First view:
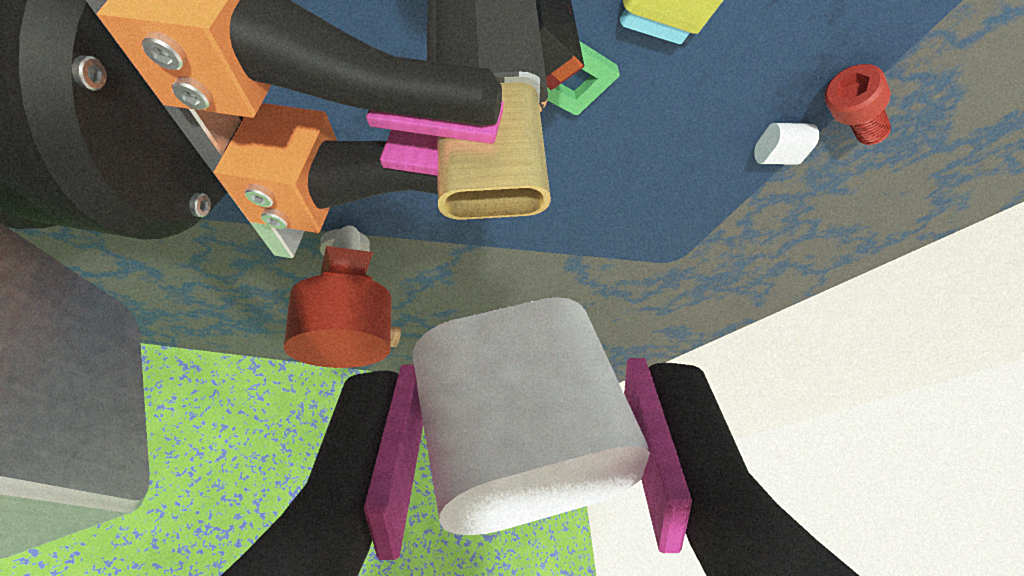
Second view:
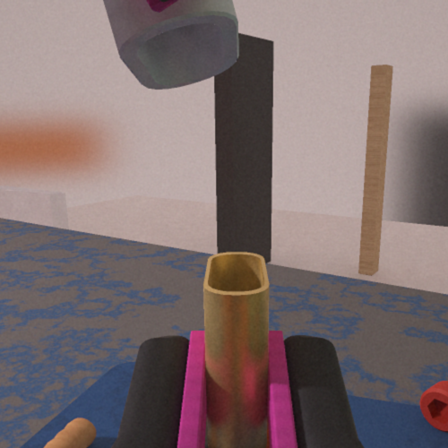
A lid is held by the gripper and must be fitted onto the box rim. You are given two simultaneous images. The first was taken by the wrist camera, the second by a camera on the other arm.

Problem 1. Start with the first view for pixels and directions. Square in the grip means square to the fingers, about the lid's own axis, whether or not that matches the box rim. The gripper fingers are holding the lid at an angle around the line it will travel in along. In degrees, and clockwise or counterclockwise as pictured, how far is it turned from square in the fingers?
2 degrees, counterclockwise
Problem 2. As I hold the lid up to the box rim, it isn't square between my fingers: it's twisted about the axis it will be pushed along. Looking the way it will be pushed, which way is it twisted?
Counterclockwise
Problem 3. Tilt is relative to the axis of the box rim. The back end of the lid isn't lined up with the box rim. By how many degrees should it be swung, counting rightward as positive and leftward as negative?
-11°
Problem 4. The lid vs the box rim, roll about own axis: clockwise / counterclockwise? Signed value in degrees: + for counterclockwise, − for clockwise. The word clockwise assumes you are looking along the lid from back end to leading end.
1
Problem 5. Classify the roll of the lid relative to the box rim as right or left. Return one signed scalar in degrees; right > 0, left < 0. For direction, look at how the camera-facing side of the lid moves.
-1
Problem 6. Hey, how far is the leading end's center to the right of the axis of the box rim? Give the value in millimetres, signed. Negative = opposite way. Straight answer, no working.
-0.2
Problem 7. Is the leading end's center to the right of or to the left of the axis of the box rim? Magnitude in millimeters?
0.2 mm left
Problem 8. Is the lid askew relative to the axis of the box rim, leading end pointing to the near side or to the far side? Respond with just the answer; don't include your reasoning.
Far side
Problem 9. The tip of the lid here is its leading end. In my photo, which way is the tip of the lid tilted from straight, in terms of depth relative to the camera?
Away from the camera
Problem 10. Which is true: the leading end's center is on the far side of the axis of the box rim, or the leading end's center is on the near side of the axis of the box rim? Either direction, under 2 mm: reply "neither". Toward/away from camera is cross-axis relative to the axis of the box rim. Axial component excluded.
Near side
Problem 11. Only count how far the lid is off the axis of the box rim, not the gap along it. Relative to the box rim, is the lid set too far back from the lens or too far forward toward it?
Too far forward toward the lens, 6.1 mm.
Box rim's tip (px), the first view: (494, 203)
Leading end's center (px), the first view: (501, 340)
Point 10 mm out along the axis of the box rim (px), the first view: (497, 253)
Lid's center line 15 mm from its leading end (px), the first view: (531, 436)
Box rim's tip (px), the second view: (236, 270)
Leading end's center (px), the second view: (185, 58)
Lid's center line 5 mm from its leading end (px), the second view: (174, 18)
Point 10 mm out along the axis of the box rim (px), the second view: (235, 199)
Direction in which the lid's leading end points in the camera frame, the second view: [0.27, 0.96, 0.08]
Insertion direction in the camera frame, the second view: [0.01, 0.96, 0.28]
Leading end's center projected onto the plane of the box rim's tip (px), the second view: (192, 271)
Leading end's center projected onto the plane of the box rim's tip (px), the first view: (491, 180)
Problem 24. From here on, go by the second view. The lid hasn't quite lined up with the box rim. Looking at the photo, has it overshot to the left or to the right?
It has overshot to the left.
